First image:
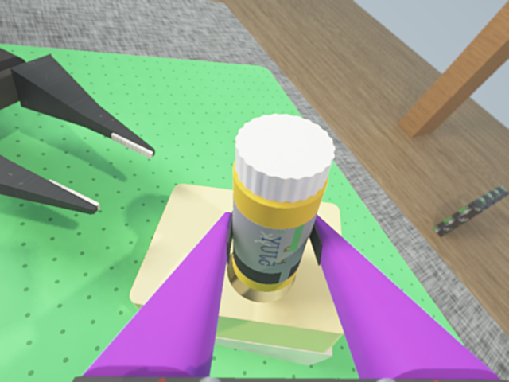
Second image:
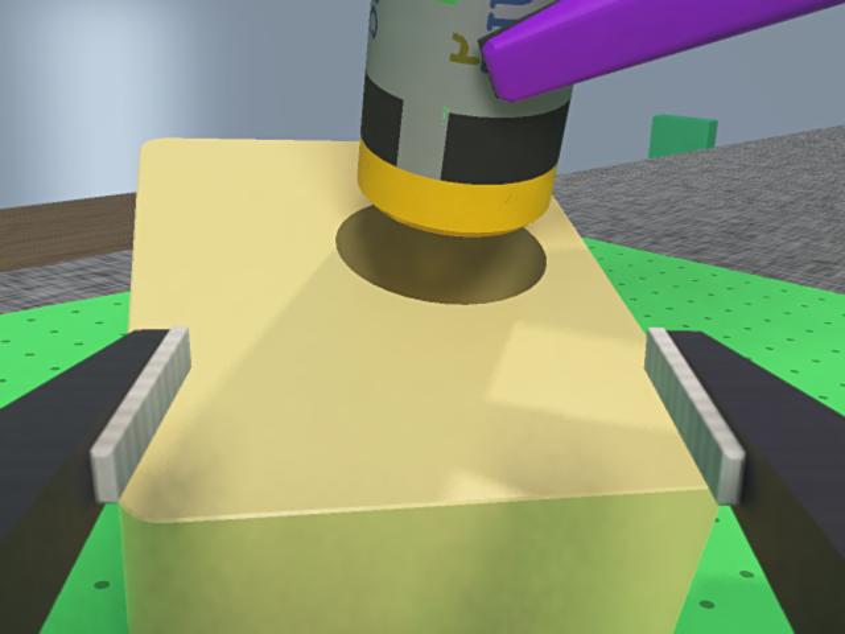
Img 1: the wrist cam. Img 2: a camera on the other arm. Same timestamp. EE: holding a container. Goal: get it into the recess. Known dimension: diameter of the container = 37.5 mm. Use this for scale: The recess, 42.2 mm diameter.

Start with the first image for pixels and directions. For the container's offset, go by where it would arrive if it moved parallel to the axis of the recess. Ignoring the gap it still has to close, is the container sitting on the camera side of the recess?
Yes
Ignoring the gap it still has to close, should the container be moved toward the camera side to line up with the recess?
No
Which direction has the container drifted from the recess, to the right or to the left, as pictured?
It has drifted to the right.
